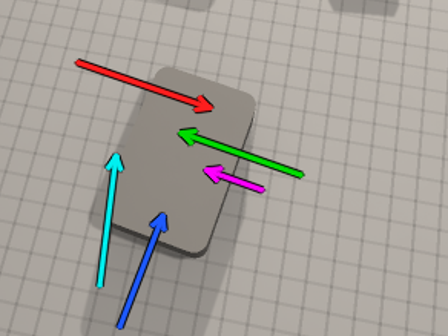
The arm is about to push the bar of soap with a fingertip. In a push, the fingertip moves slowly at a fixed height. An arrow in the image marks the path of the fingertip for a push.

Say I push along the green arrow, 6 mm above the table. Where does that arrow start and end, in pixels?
From (300, 175) to (181, 133)

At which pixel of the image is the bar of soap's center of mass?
(181, 160)

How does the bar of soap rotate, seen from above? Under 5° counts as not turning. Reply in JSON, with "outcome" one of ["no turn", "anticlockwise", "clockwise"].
{"outcome": "anticlockwise"}
